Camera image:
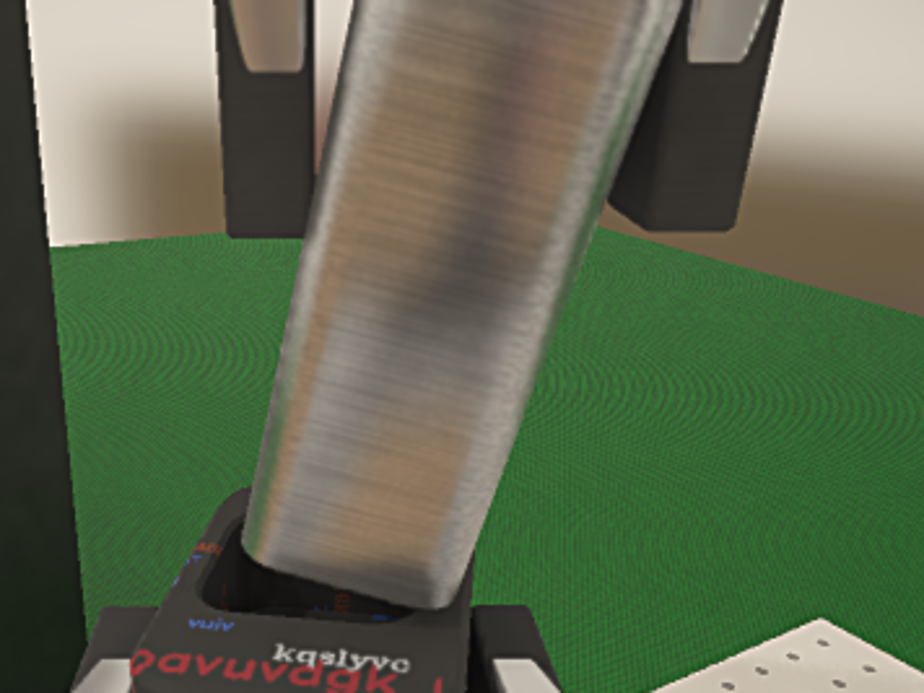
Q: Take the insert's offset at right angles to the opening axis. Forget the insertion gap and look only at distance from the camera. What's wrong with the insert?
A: Too close to the camera.
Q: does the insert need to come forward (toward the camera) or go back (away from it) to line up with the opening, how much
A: back, 3.0 mm
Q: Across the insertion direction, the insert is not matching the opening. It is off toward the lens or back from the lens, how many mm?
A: Toward the lens, 3.0 mm.
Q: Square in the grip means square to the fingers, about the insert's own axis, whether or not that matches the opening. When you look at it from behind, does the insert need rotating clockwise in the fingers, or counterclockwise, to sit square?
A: counterclockwise
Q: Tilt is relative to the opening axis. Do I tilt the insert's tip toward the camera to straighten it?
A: Yes.
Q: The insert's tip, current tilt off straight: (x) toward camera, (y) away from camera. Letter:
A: y
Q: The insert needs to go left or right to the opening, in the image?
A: Left
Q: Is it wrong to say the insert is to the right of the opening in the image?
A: No
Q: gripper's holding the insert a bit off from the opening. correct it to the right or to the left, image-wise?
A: to the left
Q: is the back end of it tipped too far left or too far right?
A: right
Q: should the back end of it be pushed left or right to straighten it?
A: left
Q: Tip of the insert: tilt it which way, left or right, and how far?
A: 13° to the right
